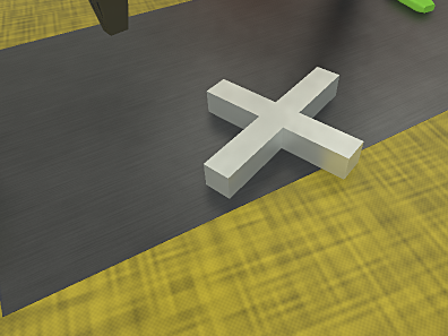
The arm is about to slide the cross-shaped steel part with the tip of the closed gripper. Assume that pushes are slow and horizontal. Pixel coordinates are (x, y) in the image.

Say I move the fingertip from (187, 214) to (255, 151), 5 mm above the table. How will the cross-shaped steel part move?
It slides along with almost no turn.
